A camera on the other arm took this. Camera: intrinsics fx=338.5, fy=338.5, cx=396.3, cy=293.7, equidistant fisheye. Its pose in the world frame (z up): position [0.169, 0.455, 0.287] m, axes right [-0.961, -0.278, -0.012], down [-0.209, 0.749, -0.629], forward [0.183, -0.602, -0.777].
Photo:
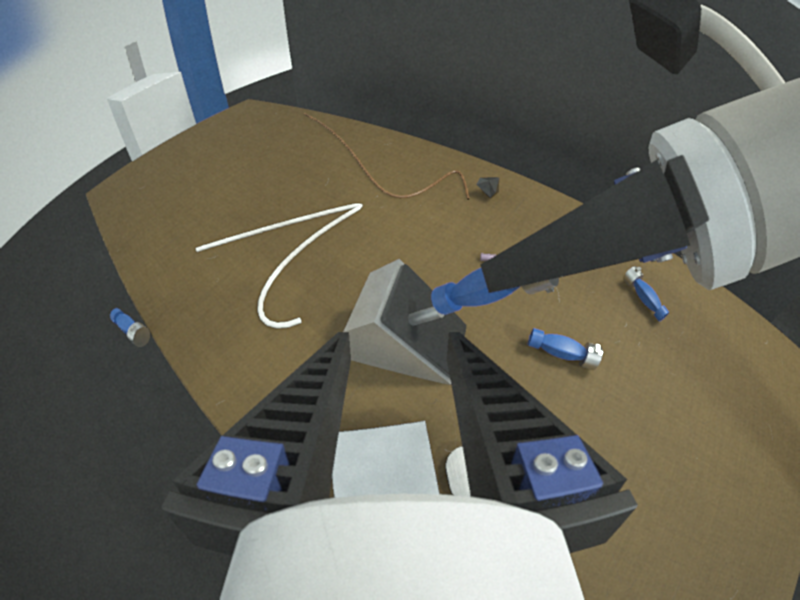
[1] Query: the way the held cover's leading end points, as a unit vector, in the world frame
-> [0.71, -0.03, -0.70]
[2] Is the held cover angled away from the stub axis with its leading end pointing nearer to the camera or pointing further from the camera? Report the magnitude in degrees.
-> further, 3°
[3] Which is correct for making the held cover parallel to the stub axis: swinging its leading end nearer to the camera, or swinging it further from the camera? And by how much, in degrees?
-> nearer, 3°
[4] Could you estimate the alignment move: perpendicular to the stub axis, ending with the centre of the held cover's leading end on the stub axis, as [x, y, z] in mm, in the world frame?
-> [-16.9, -18.8, -18.4]
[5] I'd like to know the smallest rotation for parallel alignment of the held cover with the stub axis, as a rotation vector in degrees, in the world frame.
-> [1, -2, 1]
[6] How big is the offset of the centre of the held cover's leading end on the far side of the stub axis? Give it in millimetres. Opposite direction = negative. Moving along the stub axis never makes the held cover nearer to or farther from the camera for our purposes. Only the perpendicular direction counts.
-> -30.7
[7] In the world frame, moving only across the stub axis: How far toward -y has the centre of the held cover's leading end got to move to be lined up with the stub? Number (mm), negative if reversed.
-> 18.8
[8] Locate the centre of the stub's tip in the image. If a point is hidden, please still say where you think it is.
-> (440, 310)
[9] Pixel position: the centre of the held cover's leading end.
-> (440, 301)
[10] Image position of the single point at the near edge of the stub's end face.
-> (436, 312)
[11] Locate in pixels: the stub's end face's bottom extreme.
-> (442, 317)
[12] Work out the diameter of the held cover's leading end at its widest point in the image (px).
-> 28 px
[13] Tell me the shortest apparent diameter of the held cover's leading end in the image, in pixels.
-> 17 px
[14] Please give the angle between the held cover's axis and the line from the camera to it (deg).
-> 53°
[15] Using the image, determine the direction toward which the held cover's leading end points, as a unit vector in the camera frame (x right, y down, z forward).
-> [-0.67, 0.27, 0.69]
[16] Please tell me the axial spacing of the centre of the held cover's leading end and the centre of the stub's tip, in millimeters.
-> 24.0 mm
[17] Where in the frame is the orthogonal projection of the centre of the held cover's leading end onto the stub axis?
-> (469, 301)
